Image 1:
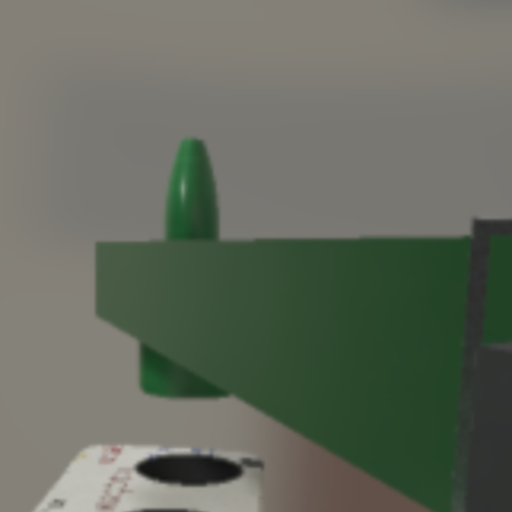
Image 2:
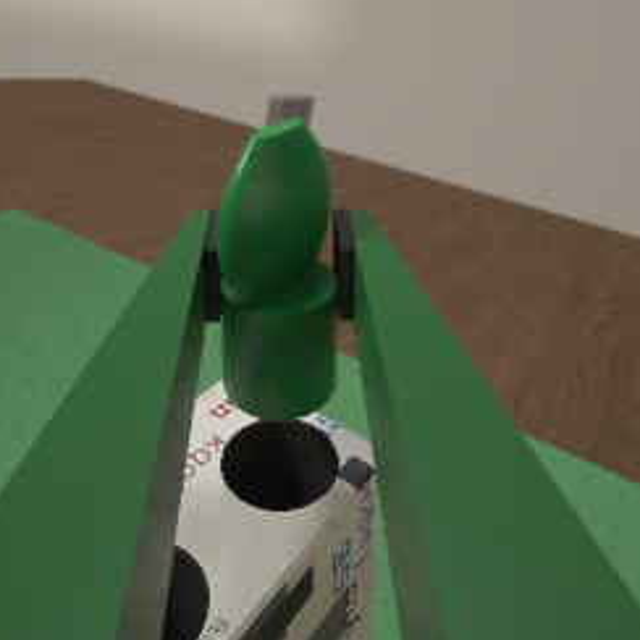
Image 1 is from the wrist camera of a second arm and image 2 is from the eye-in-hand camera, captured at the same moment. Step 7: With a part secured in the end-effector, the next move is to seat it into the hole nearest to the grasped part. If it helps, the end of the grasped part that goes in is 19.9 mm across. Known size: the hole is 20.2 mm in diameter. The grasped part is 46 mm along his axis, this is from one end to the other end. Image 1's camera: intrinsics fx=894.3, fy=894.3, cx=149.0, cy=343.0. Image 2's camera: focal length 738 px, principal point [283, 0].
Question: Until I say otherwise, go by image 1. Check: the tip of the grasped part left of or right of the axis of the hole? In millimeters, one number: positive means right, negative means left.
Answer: +0.1
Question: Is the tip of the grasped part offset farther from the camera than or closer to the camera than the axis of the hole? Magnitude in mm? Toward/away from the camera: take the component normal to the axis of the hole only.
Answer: 0.1 mm farther
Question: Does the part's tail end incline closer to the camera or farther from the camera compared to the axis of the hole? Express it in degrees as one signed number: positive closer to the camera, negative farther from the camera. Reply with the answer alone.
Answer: -1.1
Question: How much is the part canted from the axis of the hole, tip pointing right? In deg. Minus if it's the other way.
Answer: +1.0
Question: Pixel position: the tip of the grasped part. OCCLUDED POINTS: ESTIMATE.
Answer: [191, 389]
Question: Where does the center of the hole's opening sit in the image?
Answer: [188, 468]
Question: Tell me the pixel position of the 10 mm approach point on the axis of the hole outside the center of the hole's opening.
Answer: [190, 417]
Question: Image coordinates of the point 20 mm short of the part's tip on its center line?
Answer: [191, 283]
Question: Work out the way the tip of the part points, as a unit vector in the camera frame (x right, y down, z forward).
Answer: [0.00, 0.99, 0.14]
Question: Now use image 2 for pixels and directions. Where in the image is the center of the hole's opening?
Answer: [279, 460]
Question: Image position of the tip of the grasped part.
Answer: [280, 382]
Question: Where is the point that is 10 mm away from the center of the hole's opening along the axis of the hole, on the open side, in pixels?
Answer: [279, 410]
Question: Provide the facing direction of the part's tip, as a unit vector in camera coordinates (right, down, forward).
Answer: [0.01, 0.99, 0.15]
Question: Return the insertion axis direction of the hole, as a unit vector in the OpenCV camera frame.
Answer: [0.00, 0.98, 0.17]
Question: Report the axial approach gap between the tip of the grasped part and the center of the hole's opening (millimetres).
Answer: 15.5
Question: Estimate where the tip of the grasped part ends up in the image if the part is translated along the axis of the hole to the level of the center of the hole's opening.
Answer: [280, 460]
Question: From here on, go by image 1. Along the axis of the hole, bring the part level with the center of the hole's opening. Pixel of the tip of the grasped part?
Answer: [189, 468]
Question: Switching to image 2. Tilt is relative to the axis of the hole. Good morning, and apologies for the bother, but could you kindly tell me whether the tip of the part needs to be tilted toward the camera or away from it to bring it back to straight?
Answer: Away
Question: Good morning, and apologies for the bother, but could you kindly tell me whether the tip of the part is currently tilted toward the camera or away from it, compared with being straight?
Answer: Toward
